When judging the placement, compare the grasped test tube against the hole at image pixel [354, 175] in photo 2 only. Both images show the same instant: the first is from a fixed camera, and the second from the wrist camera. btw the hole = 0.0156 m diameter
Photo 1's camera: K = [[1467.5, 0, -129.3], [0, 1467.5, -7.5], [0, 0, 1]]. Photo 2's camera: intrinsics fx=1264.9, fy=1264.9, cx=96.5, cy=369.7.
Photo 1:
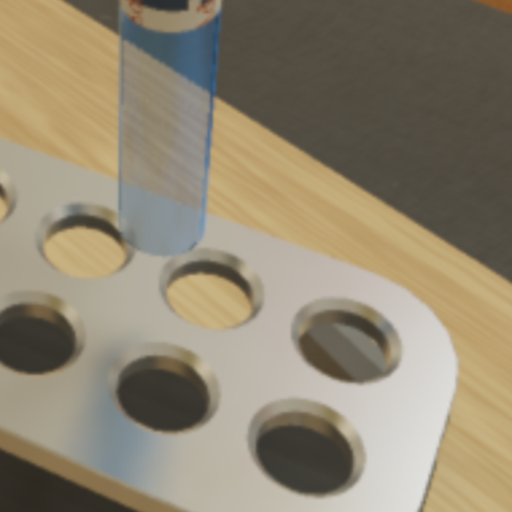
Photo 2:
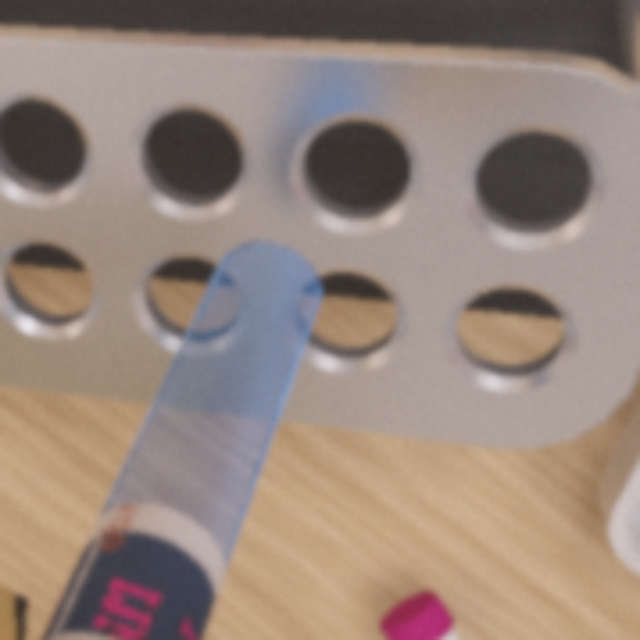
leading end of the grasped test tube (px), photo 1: [161, 226]
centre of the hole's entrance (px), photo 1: [211, 287]
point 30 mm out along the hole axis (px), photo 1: [233, 169]
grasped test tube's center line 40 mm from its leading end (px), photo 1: [167, 57]
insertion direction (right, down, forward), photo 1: [0.02, 0.78, 0.62]
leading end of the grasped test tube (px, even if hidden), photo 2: [269, 283]
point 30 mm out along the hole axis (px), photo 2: [325, 274]
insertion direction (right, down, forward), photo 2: [0.28, -0.53, 0.80]
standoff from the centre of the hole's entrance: 19.5 mm
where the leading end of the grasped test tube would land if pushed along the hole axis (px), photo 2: [292, 220]
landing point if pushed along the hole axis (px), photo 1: [149, 300]

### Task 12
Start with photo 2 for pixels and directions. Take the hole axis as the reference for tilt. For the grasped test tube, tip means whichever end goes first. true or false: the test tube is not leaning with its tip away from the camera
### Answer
true

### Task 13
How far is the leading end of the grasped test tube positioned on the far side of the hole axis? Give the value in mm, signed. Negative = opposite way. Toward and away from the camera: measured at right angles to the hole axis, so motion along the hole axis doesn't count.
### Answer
+9.7

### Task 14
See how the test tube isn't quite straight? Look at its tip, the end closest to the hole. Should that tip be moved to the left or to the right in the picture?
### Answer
Left

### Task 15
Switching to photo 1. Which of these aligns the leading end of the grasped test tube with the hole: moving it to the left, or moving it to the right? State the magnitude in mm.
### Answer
right, 10.1 mm

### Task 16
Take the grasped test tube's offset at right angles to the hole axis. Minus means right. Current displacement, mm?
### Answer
10.1 mm

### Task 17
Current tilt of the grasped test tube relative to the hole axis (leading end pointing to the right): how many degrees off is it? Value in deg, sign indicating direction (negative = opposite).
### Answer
+4
